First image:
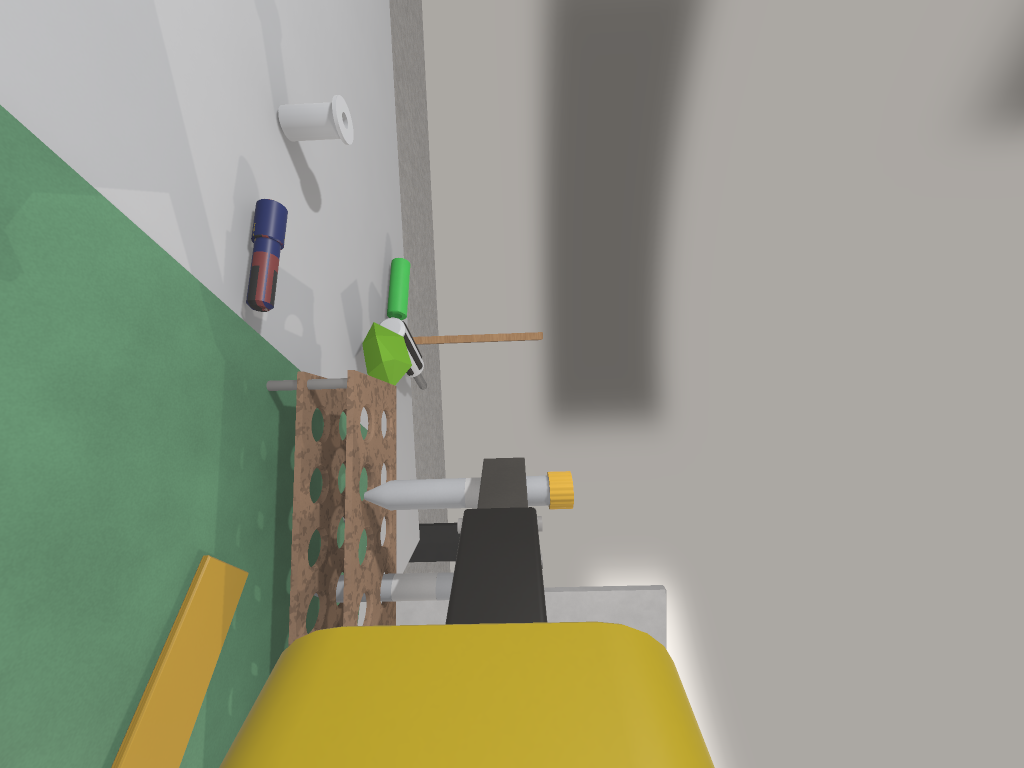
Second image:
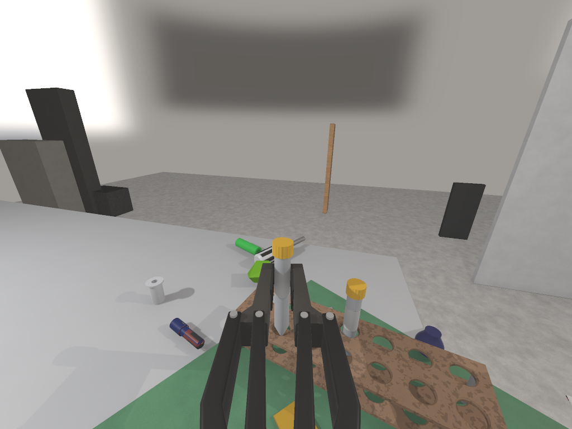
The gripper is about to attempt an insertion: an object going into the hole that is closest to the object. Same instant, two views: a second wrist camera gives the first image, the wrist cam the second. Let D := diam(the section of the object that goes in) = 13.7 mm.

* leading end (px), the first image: (365, 495)
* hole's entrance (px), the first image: (367, 483)
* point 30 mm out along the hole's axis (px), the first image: (426, 482)
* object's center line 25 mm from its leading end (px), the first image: (417, 494)
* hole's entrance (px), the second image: (281, 327)
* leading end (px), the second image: (281, 334)
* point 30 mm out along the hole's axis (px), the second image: (281, 303)
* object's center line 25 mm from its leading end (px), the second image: (281, 313)
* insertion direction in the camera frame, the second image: [-0.01, 0.94, 0.35]
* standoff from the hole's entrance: 2.5 mm
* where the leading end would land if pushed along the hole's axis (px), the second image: (281, 336)
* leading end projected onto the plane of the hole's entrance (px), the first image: (360, 496)

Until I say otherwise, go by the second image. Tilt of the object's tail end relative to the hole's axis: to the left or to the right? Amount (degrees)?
0.0°

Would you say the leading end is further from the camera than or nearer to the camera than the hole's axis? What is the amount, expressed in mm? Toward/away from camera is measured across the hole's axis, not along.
10.1 mm nearer

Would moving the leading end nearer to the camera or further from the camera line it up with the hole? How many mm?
10.1 mm further

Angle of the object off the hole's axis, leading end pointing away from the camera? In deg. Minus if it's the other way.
-0.3

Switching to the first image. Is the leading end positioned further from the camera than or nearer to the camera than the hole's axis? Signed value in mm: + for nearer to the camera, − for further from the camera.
8.3
